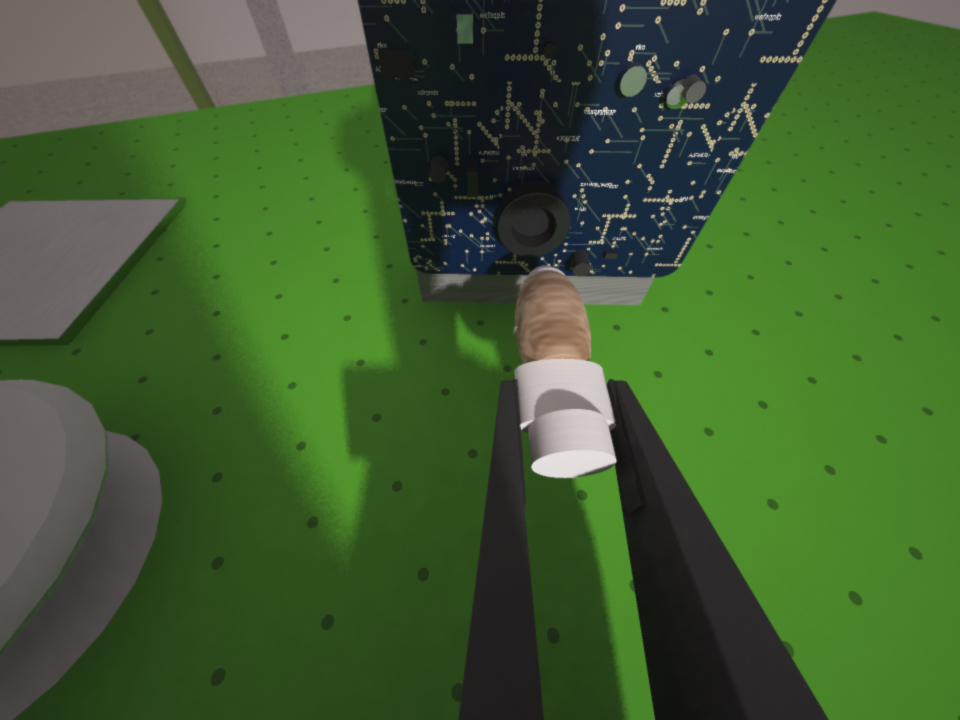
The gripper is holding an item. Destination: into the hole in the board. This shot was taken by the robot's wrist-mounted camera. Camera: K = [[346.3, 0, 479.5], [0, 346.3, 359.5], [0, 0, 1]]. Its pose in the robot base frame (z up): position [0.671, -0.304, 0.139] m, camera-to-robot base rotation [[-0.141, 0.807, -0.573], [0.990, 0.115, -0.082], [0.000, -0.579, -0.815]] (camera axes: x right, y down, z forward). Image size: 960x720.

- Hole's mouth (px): (533, 228)
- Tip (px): (543, 276)
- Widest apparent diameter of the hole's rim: 46 px
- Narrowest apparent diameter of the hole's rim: 39 px
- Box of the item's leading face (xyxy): [529, 265, 557, 286]
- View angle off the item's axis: 42 deg
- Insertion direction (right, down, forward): [0.02, -0.82, 0.58]
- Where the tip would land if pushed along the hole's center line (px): (540, 252)
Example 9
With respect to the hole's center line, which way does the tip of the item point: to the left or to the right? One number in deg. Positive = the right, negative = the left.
-1
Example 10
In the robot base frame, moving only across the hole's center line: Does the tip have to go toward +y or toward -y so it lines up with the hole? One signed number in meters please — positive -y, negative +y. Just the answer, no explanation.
+0.0040
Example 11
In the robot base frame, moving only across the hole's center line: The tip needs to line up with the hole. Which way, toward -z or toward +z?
+z
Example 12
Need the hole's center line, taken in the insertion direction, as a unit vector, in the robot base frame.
[-0.99, -0.12, 0.00]
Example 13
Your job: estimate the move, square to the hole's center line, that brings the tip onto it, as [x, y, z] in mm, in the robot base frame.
[0.5, -4.0, 10.7]
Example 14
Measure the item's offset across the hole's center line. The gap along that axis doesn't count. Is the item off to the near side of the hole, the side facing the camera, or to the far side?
far
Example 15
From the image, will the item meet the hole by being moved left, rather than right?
Yes
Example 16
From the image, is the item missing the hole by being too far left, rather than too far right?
No
